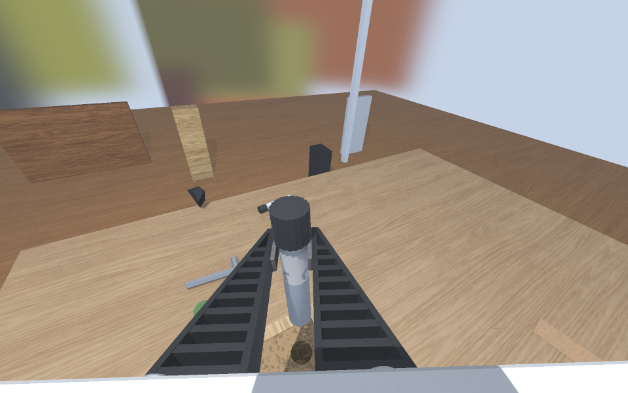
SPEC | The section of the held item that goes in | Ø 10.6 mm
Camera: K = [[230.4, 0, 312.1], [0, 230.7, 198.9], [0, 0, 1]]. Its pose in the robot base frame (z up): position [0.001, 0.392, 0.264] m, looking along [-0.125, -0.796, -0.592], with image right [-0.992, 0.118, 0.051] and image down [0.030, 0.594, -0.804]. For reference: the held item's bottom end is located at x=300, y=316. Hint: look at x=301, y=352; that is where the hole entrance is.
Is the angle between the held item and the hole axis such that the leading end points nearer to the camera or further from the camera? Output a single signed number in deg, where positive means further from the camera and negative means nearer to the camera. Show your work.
If it were straight, the held item would be seen about 27° from end-on
It's seen about 28° from end-on
Its rear end leans 28 - 27 = 1° further from the camera, so its leading end points nearer to the camera
Final answer: -1
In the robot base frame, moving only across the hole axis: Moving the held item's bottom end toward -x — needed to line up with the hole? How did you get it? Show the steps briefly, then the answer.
Move to the right ≈ 1.6 mm, along [-0.99, 0.13, 0.00]
Move further from the camera ≈ 0.4 mm, along [-0.13, -0.99, 0.00]
x: 1.6 × -0.99 + 0.4 × -0.13 = -1.6 mm
Final answer: yes
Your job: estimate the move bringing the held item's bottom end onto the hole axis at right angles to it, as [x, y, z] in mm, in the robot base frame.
[-1.6, -0.2, 0.0]
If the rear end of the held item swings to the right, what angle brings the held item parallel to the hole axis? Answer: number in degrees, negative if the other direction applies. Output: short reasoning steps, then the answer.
Leading end at x=300, y=316
50 mm back along its center line: x=292, y=243
If it were straight, that would be at x=302, y=245
The difference has a component of 10.0 px to the left
At about 2.79 px/mm, that's 10.0 / 2.79 = 3.6 mm
Its rear end leans asin(3.6 / 50) = 4° that way, so its leading end points to the right
Final answer: 4
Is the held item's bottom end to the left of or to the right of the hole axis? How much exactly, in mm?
left, 1.6 mm
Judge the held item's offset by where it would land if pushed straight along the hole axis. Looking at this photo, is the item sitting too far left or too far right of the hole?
It's sitting too far left.
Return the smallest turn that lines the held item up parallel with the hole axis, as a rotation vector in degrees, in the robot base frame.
[-2, -4, 0]
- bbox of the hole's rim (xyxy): [290, 340, 312, 364]
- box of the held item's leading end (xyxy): [290, 307, 309, 326]
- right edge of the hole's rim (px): x=312, y=352
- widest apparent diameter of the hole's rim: 24 px
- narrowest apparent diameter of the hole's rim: 21 px
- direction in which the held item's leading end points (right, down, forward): [0.02, 0.82, 0.57]
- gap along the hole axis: 43.1 mm
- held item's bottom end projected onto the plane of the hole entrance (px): x=298, y=353
